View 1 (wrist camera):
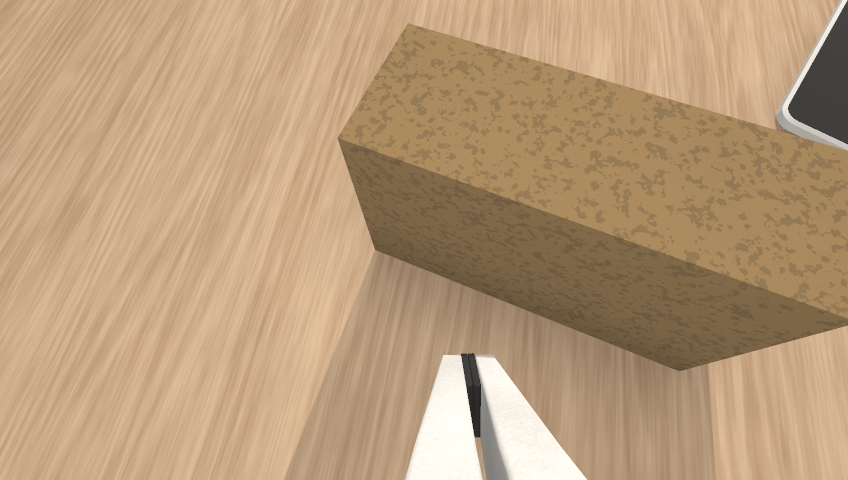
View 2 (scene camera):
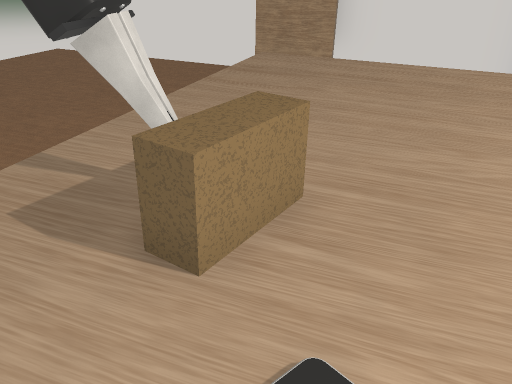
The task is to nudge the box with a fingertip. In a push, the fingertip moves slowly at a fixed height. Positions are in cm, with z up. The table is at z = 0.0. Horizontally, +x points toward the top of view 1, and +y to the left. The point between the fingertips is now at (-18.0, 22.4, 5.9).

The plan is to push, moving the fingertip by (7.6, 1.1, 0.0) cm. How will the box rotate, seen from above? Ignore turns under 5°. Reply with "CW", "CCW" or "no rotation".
CW
